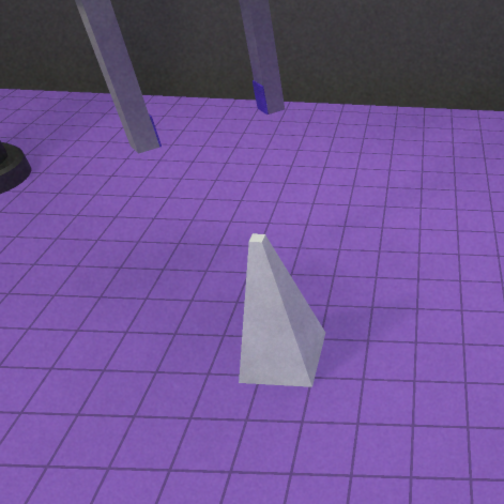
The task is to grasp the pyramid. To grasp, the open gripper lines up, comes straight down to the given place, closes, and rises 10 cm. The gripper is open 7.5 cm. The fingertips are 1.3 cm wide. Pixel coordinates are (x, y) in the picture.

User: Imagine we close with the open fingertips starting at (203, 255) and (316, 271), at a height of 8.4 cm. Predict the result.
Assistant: It's held firmly, and lifts cleanly.
